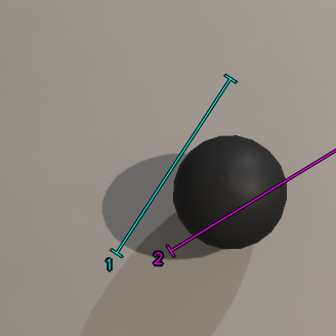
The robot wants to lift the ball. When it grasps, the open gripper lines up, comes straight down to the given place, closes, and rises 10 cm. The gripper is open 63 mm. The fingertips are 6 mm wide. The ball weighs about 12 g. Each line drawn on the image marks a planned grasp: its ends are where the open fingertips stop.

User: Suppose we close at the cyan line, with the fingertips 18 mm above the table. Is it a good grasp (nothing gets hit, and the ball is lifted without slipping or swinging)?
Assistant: No.
